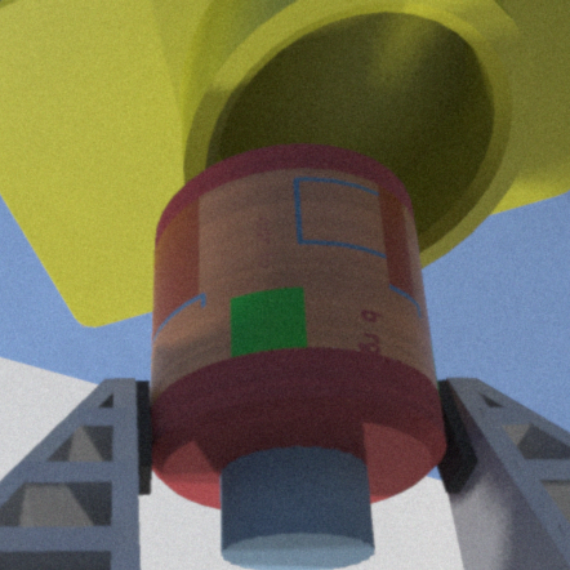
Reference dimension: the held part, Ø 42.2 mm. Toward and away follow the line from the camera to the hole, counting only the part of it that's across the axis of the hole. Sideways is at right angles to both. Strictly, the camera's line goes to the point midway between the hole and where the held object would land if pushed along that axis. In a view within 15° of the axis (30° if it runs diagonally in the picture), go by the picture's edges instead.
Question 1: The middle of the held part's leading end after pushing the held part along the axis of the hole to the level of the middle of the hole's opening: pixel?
[275, 212]
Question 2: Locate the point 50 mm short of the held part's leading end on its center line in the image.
[294, 513]
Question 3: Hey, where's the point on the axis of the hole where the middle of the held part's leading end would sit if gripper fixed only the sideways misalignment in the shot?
[358, 185]
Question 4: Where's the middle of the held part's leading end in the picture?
[279, 232]
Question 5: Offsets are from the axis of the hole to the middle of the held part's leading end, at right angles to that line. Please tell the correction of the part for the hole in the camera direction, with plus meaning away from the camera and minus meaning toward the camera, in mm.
-4.1 mm
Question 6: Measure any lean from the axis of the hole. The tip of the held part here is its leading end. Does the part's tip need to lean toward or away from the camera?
It needs to lean away from the camera.
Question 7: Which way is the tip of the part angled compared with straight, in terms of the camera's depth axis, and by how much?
Toward the camera, 13°
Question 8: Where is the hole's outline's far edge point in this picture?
[370, 266]
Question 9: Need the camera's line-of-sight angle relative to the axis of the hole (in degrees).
34 deg
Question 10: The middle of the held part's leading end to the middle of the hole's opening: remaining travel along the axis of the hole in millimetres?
5.8 mm
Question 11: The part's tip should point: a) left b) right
a
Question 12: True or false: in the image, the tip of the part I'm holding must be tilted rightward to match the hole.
False
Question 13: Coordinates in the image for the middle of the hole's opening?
[352, 165]
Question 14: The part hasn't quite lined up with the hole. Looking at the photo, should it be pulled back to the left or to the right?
It should be pulled back to the right.
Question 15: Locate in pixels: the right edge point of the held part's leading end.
[398, 205]
